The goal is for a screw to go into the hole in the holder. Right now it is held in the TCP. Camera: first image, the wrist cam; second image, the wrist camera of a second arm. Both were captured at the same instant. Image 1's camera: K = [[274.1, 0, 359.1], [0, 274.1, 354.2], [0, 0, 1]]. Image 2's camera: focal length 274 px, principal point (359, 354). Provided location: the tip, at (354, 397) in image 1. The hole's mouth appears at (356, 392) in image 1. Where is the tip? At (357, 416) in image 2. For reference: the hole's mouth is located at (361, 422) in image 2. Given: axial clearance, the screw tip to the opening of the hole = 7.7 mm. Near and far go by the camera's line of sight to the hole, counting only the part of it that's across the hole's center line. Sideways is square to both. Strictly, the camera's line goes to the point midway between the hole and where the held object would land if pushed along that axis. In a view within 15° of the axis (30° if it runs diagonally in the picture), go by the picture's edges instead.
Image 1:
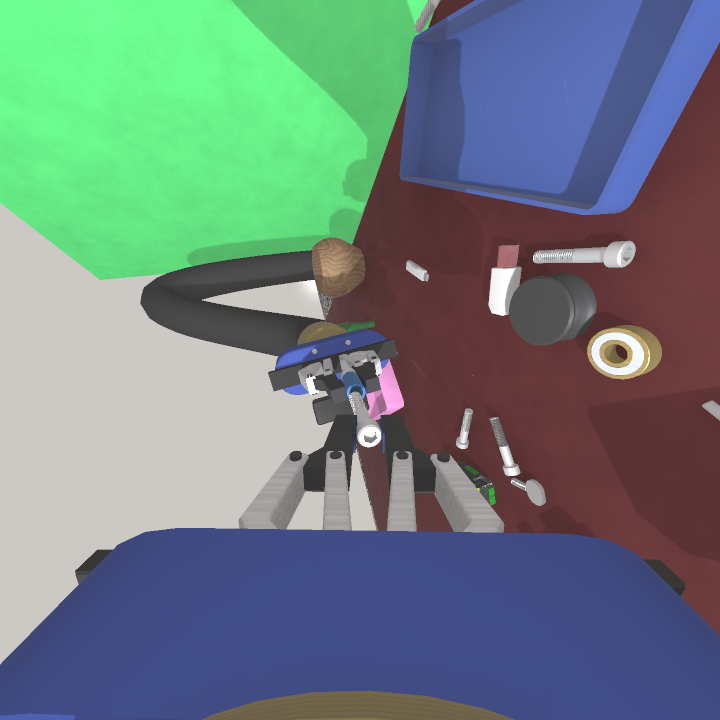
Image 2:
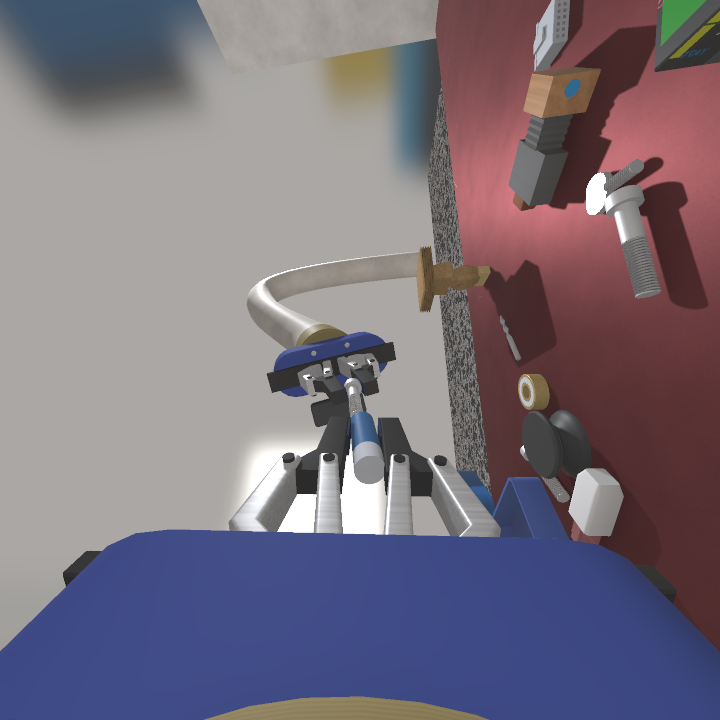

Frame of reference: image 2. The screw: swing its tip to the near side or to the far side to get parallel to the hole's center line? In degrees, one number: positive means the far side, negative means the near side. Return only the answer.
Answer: -2

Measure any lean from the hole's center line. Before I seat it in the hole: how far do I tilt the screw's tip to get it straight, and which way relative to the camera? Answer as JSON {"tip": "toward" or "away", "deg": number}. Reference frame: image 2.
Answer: {"tip": "toward", "deg": 2}
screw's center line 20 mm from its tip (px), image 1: (360, 410)
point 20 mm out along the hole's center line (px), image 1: (361, 404)
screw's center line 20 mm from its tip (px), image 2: (354, 401)
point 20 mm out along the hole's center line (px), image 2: (359, 407)
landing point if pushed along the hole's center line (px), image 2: (357, 423)
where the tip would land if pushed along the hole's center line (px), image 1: (353, 392)

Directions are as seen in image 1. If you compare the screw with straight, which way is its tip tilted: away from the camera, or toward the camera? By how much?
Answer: Toward the camera, 2 degrees

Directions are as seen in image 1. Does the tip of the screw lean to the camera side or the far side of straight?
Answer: It leans to the camera side, by 2°.
